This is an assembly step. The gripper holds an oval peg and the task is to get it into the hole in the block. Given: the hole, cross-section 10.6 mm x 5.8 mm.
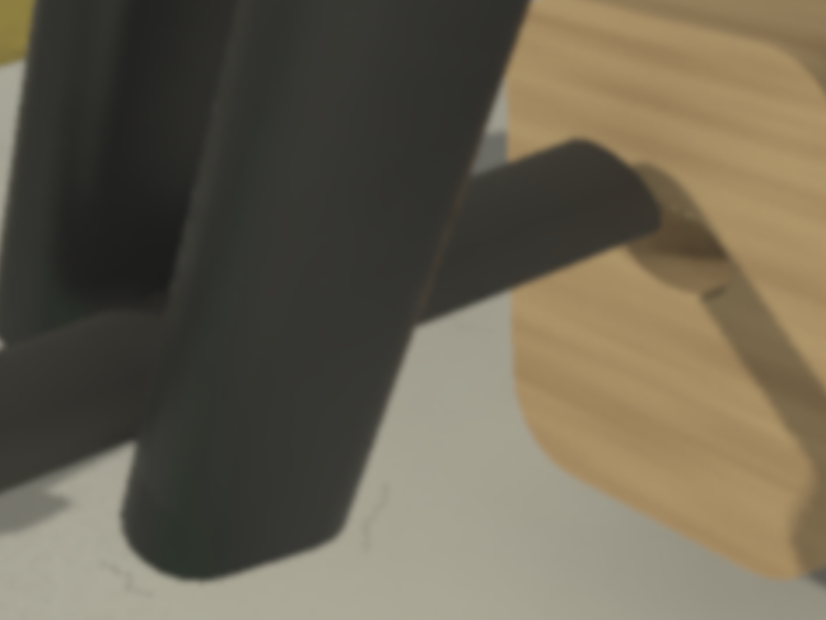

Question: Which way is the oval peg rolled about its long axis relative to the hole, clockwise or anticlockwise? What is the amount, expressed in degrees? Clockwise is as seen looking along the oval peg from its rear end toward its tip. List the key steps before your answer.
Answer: Across its tip, its midline runs from (578, 148) to (660, 218)
Matched to the hole, that would run from (574, 170) to (664, 195)
So it's rolled about 26° clockwise
Final answer: 26° clockwise

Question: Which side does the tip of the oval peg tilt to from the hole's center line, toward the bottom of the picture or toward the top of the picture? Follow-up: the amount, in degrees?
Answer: 3° up

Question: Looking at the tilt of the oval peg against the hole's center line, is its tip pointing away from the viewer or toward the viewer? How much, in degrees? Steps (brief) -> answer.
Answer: Tip at (618, 182)
30 mm back along its center line: (271, 316)
If it were straight, that would be at (239, 300)
The difference has a component of 23.1 px toward the viewer
At about 7.47 px/mm, that's 23.1 / 7.47 = 3.1 mm
Its rear end leans asin(3.1 / 30) = 6° that way, so its tip points away from the viewer
Final answer: 6° away

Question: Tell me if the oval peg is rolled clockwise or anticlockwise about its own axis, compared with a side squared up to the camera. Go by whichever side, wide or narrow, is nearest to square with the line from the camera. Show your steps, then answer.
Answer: Across its tip, its midline runs from (578, 148) to (660, 218)
Square to the camera, that would run from (596, 129) to (640, 236)
So it's rolled about 35° anticlockwise
Final answer: anticlockwise

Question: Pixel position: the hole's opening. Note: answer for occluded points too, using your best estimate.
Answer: (670, 251)

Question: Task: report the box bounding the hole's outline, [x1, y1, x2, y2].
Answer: [618, 206, 726, 295]

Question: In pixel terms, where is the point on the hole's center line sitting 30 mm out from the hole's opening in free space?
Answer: (295, 372)

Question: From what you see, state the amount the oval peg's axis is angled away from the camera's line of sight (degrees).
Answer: 47

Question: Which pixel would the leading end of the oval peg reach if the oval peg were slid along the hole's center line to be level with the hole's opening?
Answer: (646, 174)
